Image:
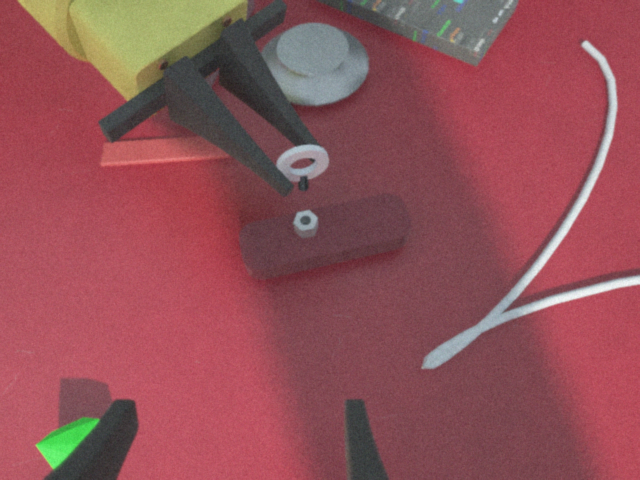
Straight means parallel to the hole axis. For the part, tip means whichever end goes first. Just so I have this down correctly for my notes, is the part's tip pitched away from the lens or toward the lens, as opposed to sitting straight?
Away

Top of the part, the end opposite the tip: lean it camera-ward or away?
Away

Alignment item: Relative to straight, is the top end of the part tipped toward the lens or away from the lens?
The top end is tipped 2.5° toward the lens.

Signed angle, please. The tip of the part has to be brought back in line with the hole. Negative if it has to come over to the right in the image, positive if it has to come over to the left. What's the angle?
-1.8°

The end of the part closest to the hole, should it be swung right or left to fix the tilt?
It should be swung right.

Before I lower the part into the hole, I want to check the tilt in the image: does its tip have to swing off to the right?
Yes

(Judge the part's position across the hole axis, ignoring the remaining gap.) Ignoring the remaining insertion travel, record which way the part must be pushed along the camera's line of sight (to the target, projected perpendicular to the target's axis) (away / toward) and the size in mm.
Toward, 1 mm

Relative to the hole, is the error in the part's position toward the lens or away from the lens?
Away from the lens
